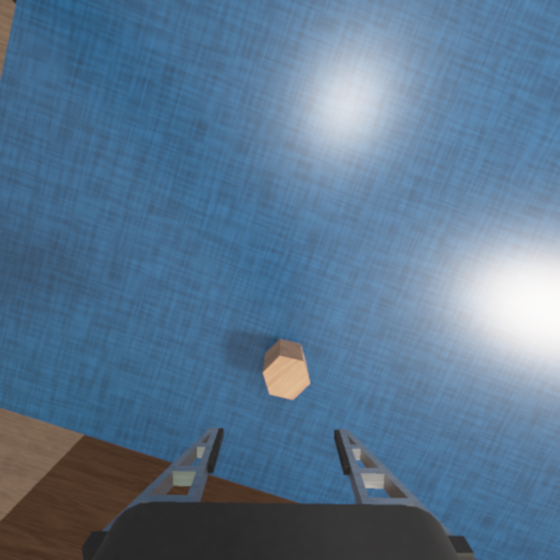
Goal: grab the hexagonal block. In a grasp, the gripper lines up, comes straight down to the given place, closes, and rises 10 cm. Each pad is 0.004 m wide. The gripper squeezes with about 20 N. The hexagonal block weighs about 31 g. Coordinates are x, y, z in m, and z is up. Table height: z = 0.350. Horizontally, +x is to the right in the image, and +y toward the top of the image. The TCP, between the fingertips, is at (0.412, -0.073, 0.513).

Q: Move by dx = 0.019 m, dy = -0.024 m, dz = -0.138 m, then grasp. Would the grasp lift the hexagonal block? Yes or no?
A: No

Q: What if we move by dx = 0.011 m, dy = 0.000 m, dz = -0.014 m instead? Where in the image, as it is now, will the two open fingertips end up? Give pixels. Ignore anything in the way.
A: (250, 414) and (350, 416)

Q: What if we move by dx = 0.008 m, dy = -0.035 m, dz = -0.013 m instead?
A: (244, 476) and (343, 477)

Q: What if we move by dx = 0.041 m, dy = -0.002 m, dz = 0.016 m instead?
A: (312, 458) and (434, 459)

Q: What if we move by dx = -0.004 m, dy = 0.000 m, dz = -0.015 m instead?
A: (221, 414) and (321, 415)
